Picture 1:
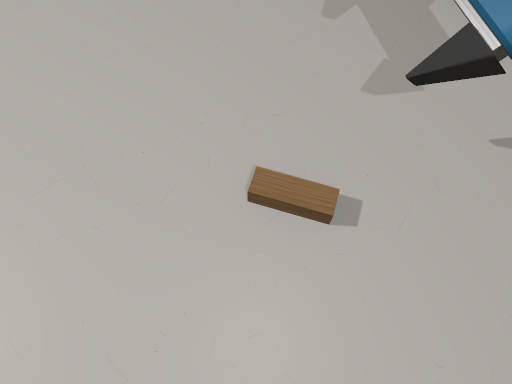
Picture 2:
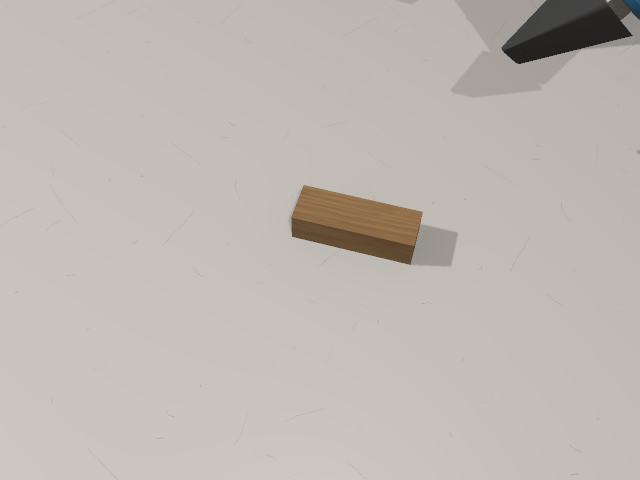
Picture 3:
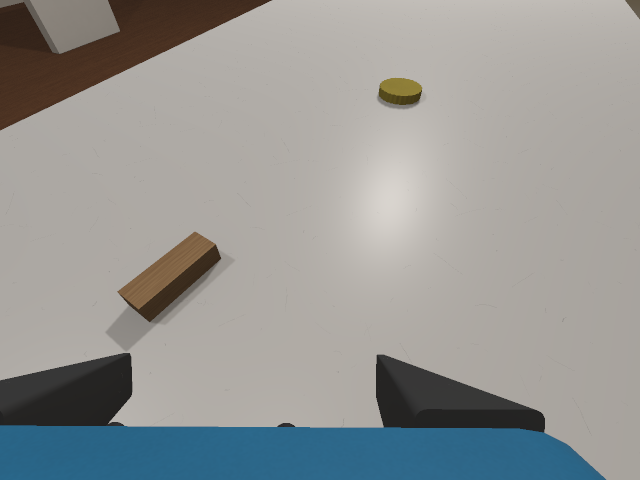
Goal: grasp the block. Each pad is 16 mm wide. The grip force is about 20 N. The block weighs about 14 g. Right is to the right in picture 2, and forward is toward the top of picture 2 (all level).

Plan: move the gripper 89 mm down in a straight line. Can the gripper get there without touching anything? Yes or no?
No
